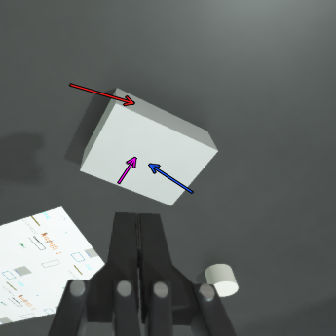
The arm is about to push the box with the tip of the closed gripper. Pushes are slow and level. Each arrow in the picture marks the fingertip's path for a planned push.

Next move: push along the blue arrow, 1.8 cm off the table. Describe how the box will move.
It slides, and turns clockwise by about 15° (seen from above).
